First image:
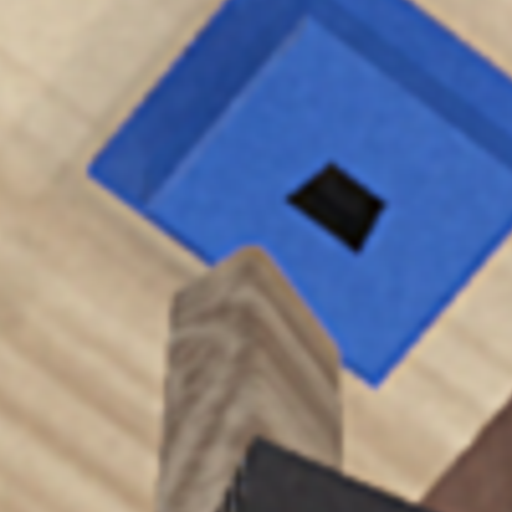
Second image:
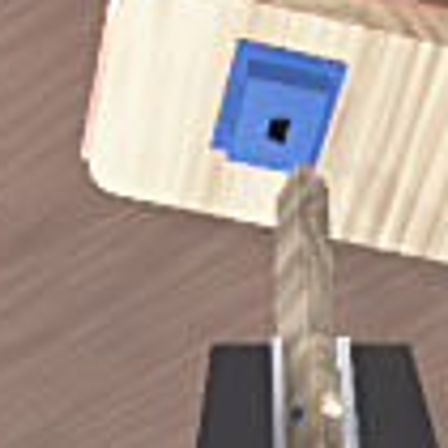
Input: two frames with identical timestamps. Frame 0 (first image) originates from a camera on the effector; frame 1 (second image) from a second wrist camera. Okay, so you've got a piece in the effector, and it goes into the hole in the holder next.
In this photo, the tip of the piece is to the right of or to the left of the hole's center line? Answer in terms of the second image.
right
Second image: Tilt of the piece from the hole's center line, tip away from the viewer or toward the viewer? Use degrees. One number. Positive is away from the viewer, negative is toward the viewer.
0
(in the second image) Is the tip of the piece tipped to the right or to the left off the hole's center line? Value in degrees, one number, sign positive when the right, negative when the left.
0
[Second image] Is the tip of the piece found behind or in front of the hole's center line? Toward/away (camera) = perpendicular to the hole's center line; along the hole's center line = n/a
behind
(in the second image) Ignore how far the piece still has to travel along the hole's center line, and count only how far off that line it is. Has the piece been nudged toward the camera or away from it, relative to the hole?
Away from it
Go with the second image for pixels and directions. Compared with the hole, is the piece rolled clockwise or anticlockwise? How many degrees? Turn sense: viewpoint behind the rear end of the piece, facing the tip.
16 degrees clockwise
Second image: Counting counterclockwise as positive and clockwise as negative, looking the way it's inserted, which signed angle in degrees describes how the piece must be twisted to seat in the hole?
16°
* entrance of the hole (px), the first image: (340, 205)
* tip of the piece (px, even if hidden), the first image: (256, 286)
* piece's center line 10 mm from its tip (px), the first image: (254, 372)
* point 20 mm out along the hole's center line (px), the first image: (350, 373)
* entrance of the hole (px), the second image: (278, 129)
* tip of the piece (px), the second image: (299, 171)
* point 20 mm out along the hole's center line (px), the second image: (280, 206)
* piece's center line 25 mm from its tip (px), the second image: (304, 278)
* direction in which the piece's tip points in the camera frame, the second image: [0.00, -0.62, 0.78]
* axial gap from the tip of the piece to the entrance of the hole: 6 mm
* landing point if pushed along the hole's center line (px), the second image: (298, 147)
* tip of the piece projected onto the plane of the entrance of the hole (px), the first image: (256, 235)
